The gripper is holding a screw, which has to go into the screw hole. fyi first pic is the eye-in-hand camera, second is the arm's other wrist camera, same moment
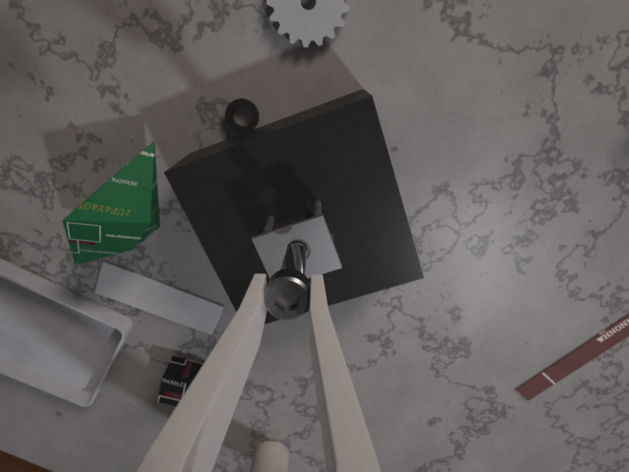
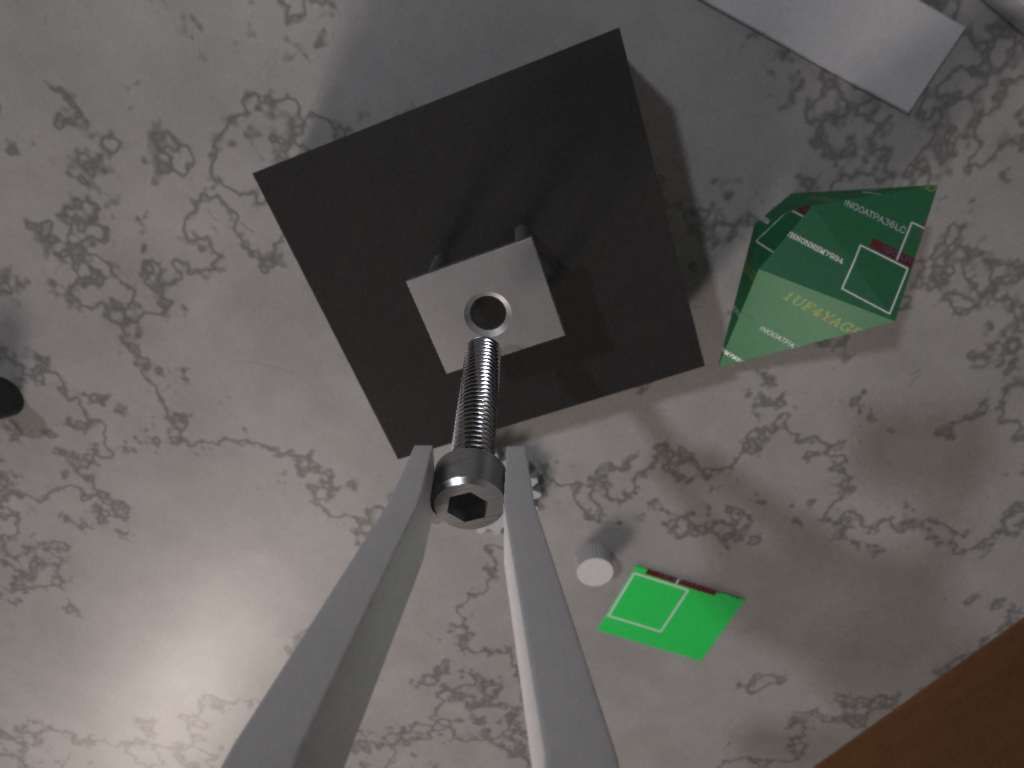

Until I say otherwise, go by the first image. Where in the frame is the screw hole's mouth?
(296, 250)
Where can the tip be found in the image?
(296, 252)
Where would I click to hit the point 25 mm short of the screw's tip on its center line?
(293, 266)
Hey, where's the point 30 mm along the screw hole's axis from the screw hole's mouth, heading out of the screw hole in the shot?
(293, 275)
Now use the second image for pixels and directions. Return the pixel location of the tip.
(483, 350)
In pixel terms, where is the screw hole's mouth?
(487, 314)
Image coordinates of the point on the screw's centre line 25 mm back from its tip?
(478, 396)
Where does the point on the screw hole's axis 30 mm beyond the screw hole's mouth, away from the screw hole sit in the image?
(483, 348)
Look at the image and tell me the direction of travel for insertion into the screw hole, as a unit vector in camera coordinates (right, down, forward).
[0.02, -0.44, 0.90]
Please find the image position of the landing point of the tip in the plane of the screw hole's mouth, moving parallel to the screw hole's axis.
(486, 332)
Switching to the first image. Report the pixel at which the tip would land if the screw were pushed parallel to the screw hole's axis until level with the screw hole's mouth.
(298, 240)
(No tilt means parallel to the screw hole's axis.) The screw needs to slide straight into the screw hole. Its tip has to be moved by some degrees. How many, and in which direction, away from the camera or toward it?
10.8 degrees, toward the camera.
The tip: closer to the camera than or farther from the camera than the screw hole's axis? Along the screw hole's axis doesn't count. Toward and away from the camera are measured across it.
closer
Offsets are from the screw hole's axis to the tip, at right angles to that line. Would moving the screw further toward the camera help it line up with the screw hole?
No
